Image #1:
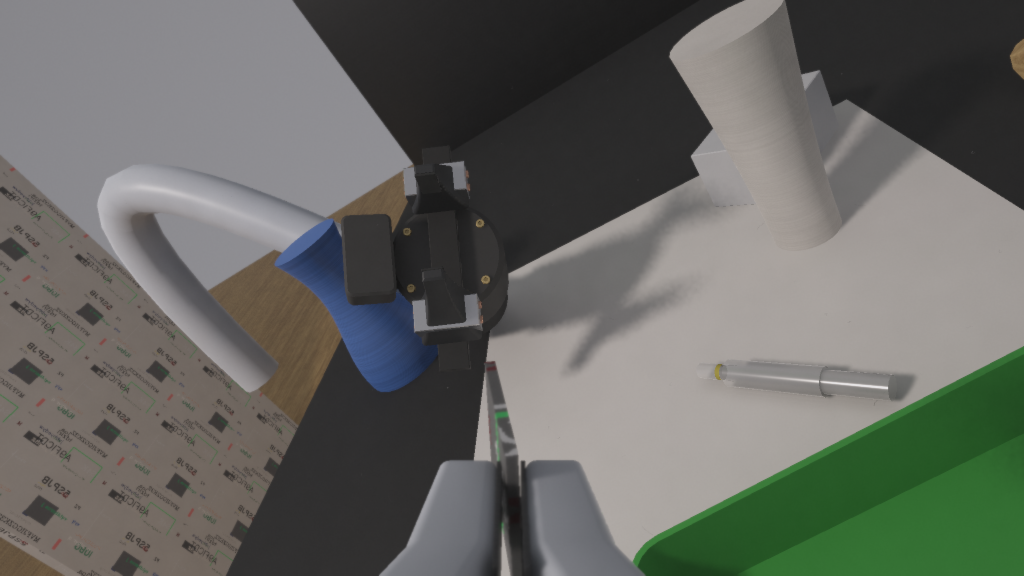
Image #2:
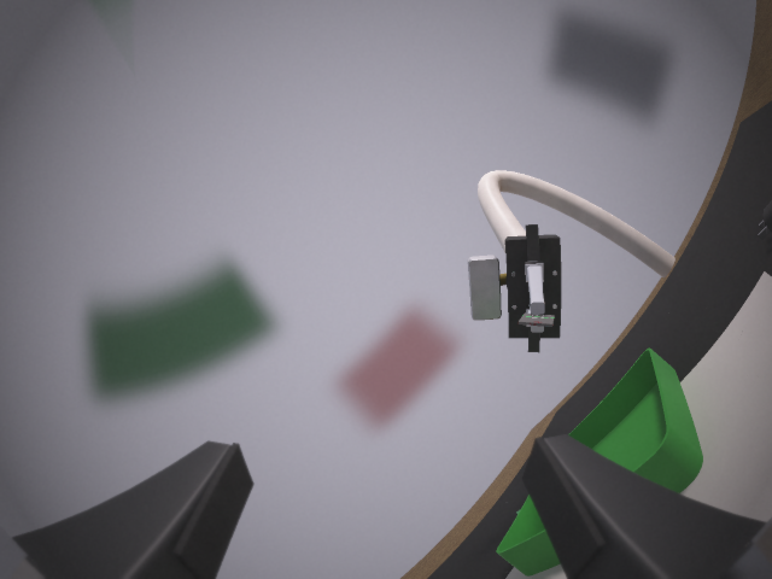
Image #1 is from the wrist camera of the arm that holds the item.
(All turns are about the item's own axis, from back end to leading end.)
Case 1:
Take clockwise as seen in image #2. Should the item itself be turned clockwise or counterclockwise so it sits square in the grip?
Counterclockwise
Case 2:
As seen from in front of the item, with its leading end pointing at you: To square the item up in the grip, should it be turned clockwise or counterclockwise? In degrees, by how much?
2° counterclockwise
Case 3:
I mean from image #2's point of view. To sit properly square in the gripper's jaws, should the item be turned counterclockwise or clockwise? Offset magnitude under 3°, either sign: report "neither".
neither
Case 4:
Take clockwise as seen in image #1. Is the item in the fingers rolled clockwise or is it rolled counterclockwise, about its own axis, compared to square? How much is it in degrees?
2° counterclockwise
